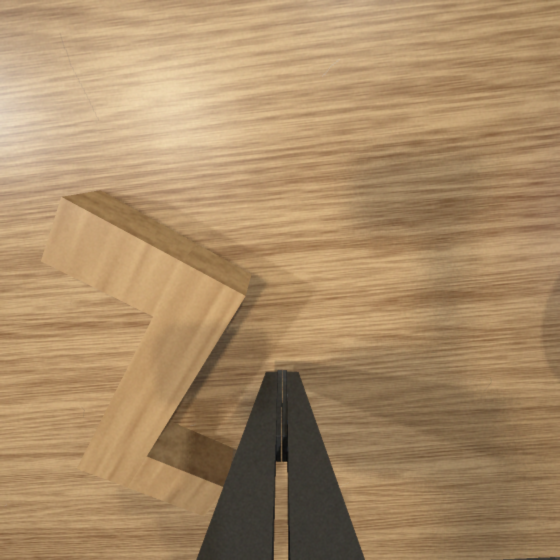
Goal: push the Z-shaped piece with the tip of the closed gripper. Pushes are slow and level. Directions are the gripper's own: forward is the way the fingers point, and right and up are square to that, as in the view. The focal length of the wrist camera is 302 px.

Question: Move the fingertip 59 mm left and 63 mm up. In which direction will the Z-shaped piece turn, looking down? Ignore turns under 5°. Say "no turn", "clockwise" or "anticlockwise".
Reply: anticlockwise
